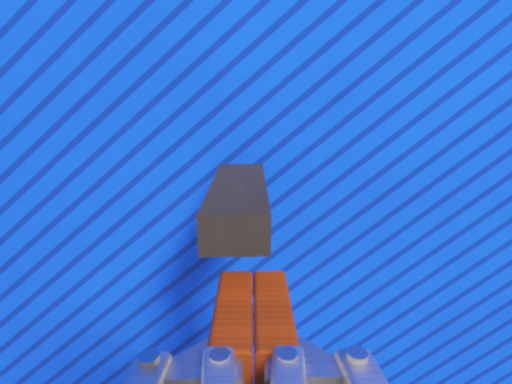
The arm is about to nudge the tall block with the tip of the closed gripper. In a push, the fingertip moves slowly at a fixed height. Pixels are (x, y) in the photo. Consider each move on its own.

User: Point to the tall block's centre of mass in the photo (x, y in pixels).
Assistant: (238, 198)

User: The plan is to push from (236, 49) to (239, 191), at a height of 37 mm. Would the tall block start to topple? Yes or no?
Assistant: Yes

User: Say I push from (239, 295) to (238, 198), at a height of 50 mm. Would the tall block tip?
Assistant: Yes.
